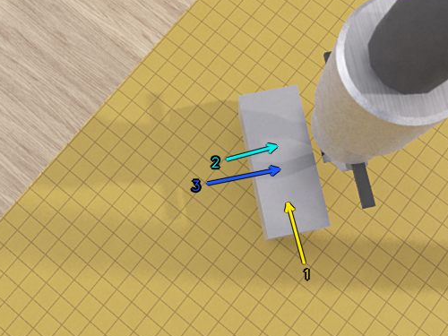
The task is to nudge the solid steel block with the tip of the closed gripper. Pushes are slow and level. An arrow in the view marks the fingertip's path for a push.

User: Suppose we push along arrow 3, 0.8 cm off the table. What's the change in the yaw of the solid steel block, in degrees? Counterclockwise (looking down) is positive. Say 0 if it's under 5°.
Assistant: 0

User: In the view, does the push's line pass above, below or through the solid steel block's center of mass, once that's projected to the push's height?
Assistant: Through it

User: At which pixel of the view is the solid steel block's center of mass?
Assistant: [280, 165]

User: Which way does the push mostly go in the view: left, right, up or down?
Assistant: right

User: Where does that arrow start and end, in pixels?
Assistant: From [207, 183] to [278, 169]
